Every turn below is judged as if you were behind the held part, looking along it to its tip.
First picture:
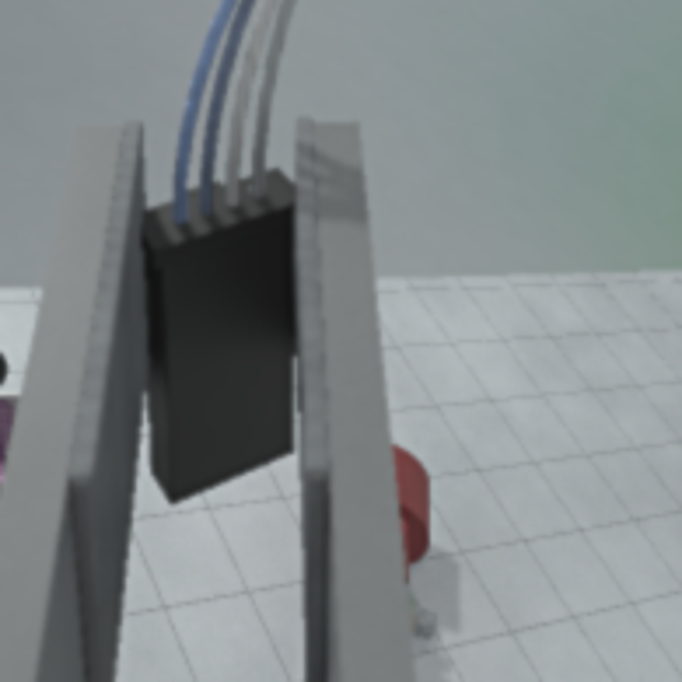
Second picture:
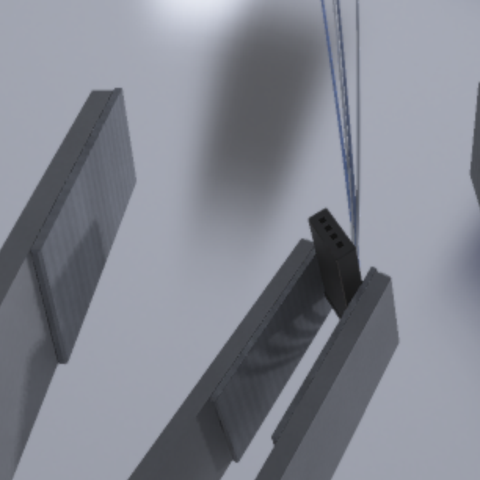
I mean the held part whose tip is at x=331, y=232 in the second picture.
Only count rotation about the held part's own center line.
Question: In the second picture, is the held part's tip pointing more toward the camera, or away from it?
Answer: Toward
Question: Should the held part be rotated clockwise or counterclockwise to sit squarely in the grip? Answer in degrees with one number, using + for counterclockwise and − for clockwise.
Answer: -28
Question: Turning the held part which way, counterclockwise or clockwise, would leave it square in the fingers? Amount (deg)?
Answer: Clockwise, 28 degrees
